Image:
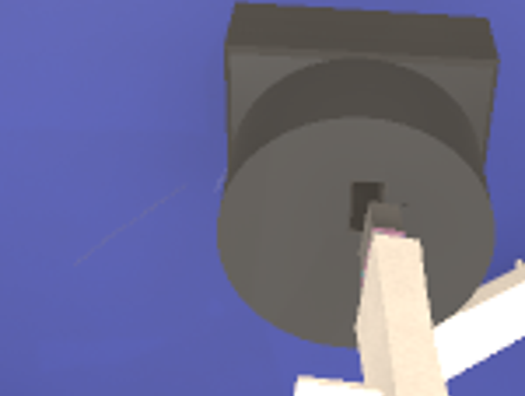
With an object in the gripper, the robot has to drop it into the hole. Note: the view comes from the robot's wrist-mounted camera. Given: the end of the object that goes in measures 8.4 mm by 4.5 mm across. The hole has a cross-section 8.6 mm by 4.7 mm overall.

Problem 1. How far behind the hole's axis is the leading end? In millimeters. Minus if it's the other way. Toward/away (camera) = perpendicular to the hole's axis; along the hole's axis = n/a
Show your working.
Leading end at (378, 228), hole at (367, 207)
Gap along the axis ≈ 2.1 mm
Pushed straight in, it lands at (378, 220)
Its miss has a component of 12.9 px away from the viewer
Scale that way ≈ 5.6 px/mm
Offset = 12.9 / 5.6 = 2.3 mm
So: +2.3

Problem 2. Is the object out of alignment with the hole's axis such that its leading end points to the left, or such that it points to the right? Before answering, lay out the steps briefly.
Leading end at (378, 228)
30 mm back along its center line: (393, 325)
If it were straight, that would be at (383, 362)
The difference has a component of 10.7 px to the right
At about 8.12 px/mm, that's 10.7 / 8.12 = 1.3 mm
Its back end leans asin(1.3 / 30) = 2° that way, so its leading end points to the left
So: Left

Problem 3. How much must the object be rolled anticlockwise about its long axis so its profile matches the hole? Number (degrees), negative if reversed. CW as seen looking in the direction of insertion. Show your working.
Across its leading end, its midline runs from (364, 226) to (392, 230)
Matched to the hole, that would run from (364, 227) to (393, 228)
So it's rolled about 7° clockwise
So: +7

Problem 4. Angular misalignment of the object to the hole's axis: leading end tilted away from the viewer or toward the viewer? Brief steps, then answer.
Leading end at (378, 228)
30 mm back along its center line: (393, 325)
If it were straight, that would be at (383, 362)
The difference has a component of 33.3 px toward the viewer
At about 6.2 px/mm, that's 33.3 / 6.2 = 5.4 mm
Its back end leans asin(5.4 / 30) = 10° that way, so its leading end points away from the viewer
So: Away
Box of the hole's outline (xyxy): [350, 182, 384, 232]
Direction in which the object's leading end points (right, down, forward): [-0.10, -0.43, 0.90]
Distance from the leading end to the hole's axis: 2.8 mm
